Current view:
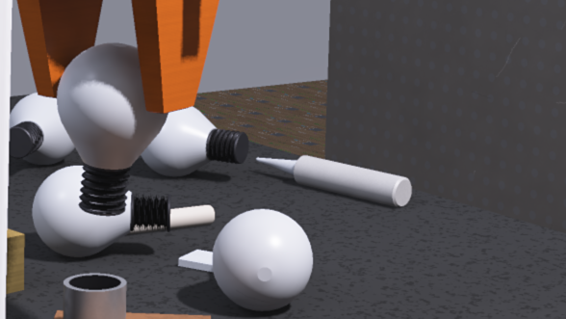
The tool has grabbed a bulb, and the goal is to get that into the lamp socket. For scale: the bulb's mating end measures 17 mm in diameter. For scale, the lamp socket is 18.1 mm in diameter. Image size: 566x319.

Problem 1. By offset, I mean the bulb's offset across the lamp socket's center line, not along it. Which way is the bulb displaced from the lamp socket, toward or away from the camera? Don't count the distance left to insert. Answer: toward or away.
away
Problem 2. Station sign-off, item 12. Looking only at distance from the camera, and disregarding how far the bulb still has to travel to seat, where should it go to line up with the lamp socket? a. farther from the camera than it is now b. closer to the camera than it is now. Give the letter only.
b
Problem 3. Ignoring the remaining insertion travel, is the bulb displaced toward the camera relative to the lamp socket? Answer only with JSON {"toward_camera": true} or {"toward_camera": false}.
{"toward_camera": false}
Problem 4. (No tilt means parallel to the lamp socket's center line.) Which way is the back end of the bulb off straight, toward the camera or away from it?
Toward the camera, by 3.9°.
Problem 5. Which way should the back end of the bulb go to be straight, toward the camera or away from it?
Away from the camera, by 3.9°.
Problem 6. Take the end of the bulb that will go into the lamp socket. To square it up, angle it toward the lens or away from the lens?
Toward the lens
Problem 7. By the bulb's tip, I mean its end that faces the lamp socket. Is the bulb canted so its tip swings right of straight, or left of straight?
Left
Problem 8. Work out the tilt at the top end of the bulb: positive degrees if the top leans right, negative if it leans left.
+4.9°
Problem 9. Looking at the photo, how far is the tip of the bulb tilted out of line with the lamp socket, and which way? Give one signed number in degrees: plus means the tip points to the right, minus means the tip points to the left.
-4.9°
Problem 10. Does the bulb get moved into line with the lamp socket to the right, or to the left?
left
